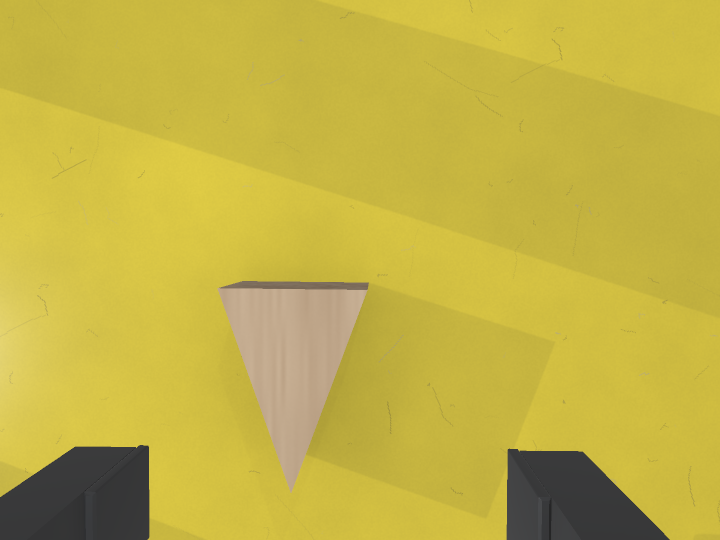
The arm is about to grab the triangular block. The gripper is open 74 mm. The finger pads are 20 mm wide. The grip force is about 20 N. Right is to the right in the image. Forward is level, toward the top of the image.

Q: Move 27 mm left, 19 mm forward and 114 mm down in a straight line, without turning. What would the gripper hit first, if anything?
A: The table
